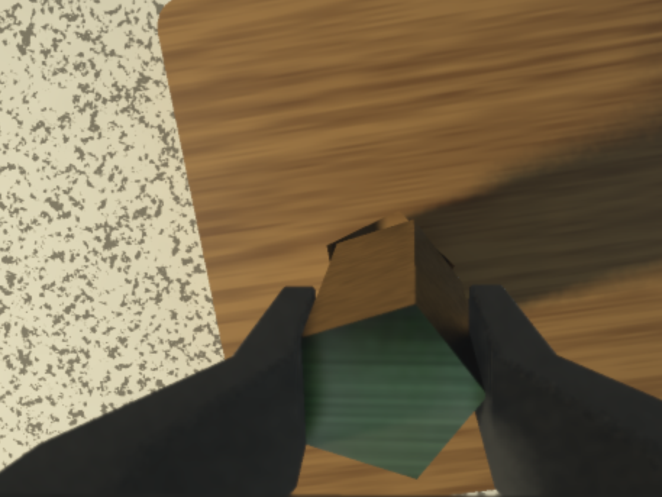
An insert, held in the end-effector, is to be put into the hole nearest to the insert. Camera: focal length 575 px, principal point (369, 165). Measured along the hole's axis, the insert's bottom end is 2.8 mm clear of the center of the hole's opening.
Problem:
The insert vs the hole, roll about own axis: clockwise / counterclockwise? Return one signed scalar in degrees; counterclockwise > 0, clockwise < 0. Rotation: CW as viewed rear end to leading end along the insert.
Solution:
-8
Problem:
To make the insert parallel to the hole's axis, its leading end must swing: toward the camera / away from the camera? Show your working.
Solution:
Leading end at (393, 281)
30 mm back along its center line: (386, 370)
If it were straight, that would be at (394, 360)
The difference has a component of 10.2 px away from the camera
At about 7.2 px/mm, that's 10.2 / 7.2 = 1.4 mm
Its rear end leans asin(1.4 / 30) = 3° that way, so its leading end points toward the camera
Answer: Away
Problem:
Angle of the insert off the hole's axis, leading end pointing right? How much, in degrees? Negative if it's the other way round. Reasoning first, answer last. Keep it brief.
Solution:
Leading end at (393, 281)
30 mm back along its center line: (386, 370)
If it were straight, that would be at (394, 360)
The difference has a component of 8.5 px left
At about 7.67 px/mm, that's 8.5 / 7.67 = 1.1 mm
Its rear end leans asin(1.1 / 30) = 2° that way, so its leading end points right
Answer: 2
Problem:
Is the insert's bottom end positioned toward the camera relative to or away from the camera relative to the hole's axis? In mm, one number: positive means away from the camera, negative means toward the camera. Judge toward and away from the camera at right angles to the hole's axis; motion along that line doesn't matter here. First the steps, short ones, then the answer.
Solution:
Leading end at (393, 281), hole at (387, 275)
Gap along the axis ≈ 2.8 mm
Pushed straight in, it lands at (393, 276)
Its miss has a component of 0.8 px away from the camera
Scale that way ≈ 5.15 px/mm
Offset = 0.8 / 5.15 = 0.2 mm
Answer: 0.2
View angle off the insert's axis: 22°
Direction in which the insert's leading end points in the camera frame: [0.07, -0.19, 0.98]
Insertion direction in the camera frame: [0.03, -0.14, 0.99]
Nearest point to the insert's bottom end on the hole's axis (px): (387, 280)
